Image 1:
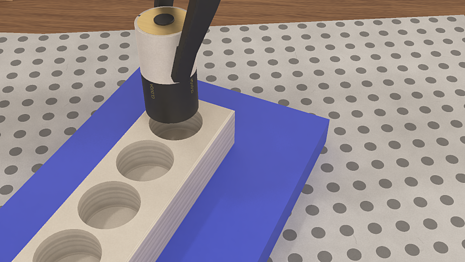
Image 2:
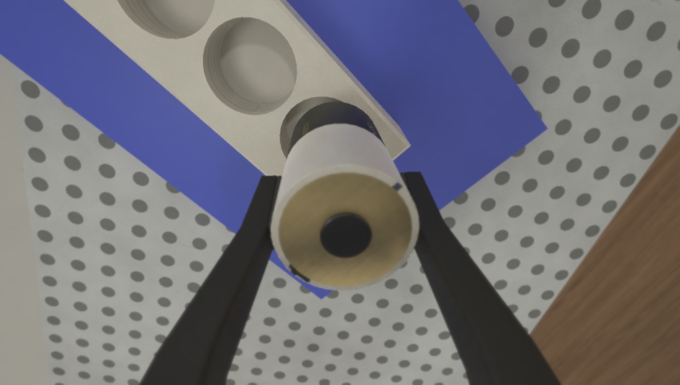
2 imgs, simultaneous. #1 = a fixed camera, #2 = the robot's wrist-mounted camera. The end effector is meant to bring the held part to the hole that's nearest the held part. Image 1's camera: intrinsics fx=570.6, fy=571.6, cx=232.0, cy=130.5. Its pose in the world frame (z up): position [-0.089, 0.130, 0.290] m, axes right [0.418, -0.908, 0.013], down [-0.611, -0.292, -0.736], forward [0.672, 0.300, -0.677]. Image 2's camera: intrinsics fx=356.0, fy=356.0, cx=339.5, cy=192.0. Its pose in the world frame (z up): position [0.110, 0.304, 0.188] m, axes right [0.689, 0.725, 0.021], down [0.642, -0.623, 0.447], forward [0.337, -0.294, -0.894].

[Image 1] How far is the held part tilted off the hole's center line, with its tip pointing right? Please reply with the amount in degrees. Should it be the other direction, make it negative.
1
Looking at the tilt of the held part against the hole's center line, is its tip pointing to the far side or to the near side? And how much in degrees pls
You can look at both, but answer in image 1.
1° to the near side
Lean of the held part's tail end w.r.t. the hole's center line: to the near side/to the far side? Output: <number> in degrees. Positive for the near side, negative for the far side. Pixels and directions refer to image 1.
-1
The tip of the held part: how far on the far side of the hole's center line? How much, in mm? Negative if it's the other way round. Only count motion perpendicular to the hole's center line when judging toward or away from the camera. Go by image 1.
4.8
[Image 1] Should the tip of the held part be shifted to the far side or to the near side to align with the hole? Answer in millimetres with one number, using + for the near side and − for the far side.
4.8
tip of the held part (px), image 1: (172, 106)
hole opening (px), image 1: (175, 121)
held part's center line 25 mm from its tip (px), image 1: (169, 73)
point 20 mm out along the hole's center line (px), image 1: (174, 97)
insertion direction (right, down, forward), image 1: [-0.01, 0.74, 0.68]
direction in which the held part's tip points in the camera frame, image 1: [0.00, 0.75, 0.66]
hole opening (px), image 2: (322, 139)
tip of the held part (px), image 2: (335, 145)
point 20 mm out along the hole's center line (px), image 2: (321, 157)
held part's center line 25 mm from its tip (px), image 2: (338, 171)
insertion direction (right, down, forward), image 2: [-0.02, -0.45, 0.89]
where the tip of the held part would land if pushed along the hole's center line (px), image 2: (335, 138)
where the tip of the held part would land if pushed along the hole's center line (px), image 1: (172, 116)
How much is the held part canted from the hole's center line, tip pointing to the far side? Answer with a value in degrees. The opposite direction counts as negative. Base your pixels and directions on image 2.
0
